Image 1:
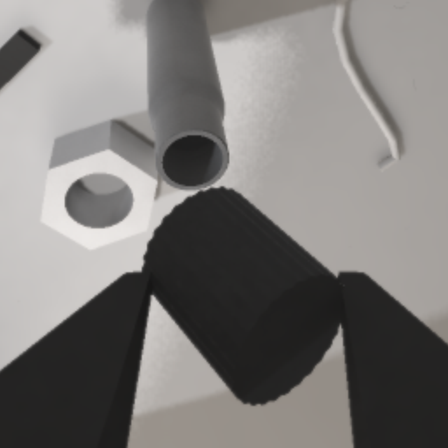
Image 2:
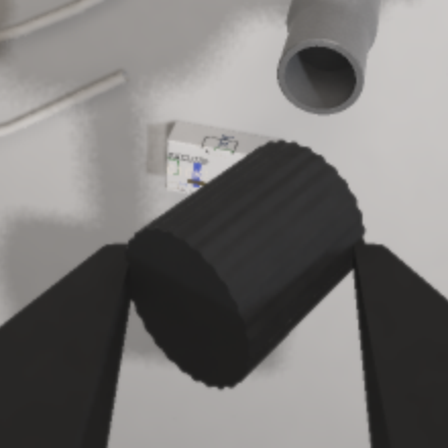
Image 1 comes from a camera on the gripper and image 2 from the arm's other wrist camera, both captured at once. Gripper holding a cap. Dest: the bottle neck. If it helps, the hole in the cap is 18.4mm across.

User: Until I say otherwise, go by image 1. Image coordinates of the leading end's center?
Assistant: (198, 243)

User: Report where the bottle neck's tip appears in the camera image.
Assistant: (192, 161)

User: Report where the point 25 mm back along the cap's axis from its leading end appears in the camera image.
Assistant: (281, 328)

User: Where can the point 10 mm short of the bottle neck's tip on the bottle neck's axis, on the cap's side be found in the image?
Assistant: (195, 186)

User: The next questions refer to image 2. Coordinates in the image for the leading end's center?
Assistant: (302, 208)

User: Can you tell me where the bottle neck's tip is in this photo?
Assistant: (319, 78)

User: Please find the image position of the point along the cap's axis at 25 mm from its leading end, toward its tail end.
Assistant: (197, 296)

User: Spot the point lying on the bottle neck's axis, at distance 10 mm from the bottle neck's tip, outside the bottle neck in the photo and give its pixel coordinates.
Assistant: (314, 105)

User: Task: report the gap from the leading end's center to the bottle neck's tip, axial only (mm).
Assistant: 34 mm

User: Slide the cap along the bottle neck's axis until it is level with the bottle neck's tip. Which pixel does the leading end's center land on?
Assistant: (324, 98)

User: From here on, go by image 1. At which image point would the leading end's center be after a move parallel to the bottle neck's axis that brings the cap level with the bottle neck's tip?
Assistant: (187, 145)

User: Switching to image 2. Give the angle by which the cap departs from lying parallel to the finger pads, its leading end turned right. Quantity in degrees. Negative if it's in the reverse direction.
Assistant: 38.6

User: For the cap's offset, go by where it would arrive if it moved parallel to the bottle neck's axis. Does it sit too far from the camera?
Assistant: Yes.

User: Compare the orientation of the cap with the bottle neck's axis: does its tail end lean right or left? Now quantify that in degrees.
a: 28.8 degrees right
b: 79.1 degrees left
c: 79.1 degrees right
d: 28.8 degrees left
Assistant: d

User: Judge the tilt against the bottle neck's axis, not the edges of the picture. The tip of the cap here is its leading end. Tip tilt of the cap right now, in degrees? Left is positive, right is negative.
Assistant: -28.8°

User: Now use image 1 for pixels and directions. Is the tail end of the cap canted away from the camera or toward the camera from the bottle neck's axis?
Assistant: away

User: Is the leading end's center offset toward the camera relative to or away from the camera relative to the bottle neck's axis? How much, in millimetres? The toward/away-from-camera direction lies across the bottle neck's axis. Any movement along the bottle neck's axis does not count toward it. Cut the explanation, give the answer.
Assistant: toward, 5 mm

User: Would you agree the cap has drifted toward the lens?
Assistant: Yes
